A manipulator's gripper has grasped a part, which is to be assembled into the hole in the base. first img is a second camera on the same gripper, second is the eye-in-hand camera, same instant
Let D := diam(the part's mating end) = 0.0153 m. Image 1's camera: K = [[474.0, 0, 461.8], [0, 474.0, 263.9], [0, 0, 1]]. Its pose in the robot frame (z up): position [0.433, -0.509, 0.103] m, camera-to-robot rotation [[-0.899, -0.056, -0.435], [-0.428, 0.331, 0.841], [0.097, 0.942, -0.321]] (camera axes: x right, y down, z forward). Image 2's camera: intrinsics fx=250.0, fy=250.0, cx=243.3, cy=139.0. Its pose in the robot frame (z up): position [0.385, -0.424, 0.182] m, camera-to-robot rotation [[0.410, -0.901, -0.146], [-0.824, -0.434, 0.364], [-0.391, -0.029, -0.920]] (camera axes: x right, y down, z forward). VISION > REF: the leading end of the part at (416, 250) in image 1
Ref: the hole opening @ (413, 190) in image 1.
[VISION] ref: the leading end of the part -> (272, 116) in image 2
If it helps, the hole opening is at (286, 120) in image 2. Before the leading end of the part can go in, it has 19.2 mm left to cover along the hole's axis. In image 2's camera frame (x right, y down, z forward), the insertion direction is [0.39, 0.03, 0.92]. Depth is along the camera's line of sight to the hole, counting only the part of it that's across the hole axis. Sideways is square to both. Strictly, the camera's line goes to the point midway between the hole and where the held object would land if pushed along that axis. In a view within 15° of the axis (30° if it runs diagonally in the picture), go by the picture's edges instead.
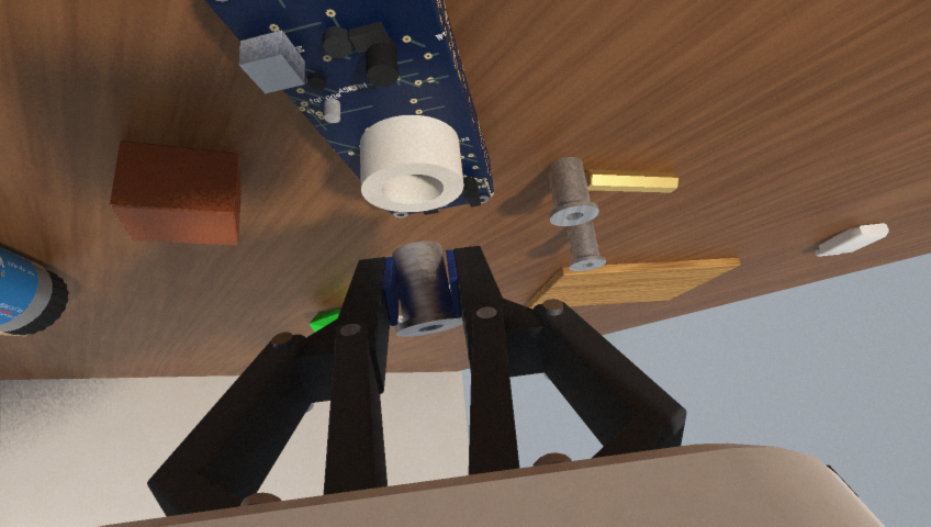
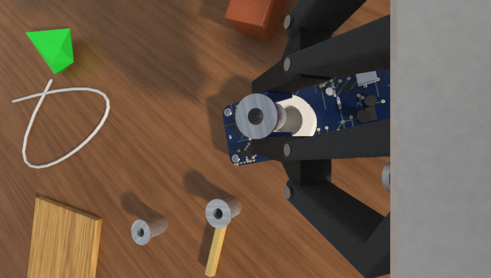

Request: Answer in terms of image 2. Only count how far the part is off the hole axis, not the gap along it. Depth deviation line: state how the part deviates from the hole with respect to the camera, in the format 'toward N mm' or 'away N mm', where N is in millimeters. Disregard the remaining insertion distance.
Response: away 3 mm
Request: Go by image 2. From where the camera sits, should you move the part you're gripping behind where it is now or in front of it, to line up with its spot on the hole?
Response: In front
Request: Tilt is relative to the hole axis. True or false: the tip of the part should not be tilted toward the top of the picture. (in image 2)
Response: True
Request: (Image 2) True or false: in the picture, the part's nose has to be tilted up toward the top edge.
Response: False
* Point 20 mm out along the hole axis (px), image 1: (417, 249)
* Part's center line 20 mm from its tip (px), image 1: (428, 313)
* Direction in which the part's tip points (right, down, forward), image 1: [-0.20, -0.94, 0.28]
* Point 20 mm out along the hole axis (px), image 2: (277, 117)
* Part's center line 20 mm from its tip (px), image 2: (259, 116)
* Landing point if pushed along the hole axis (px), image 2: (281, 120)
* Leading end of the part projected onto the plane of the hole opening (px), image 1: (412, 194)
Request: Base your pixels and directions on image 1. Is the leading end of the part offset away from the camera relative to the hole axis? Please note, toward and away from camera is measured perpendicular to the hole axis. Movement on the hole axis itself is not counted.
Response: Yes
